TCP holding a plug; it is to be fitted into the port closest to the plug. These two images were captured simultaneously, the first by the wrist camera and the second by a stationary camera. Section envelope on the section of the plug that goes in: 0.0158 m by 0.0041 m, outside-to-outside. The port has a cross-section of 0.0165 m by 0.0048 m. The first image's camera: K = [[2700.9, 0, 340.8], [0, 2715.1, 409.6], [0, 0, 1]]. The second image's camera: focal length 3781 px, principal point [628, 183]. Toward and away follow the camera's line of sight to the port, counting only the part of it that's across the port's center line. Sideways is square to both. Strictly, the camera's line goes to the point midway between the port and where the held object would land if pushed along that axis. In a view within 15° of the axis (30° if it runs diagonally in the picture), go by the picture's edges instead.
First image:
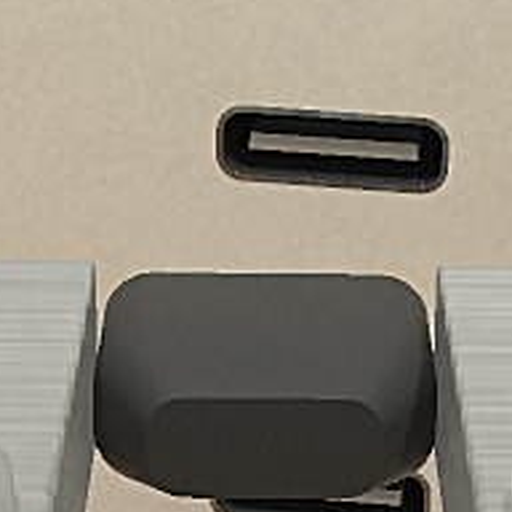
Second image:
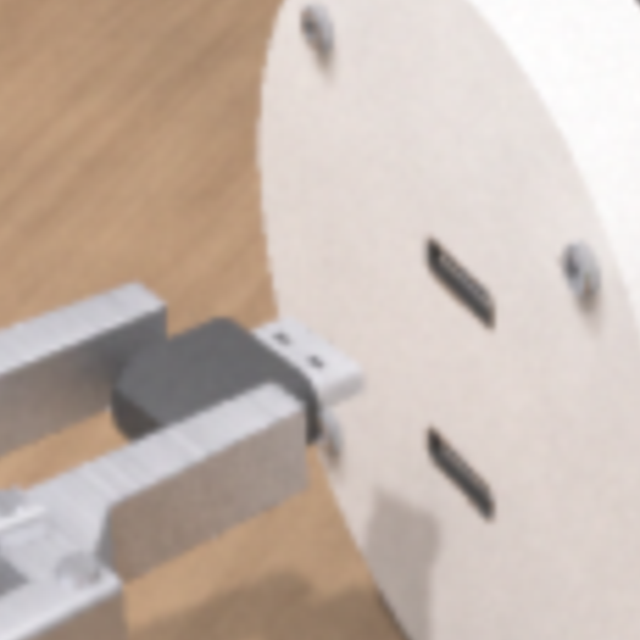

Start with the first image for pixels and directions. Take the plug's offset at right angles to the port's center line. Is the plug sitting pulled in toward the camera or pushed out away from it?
Pushed out away from the camera, 6.3 mm.

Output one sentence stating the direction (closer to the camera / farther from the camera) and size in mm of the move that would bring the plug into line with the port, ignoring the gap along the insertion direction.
Move it 6.3 mm closer to the camera.

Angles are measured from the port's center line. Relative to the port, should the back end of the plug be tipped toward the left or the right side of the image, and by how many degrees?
Toward the left side, 8 degrees

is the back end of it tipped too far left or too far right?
right

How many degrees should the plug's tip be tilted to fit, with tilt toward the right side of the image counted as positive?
8°
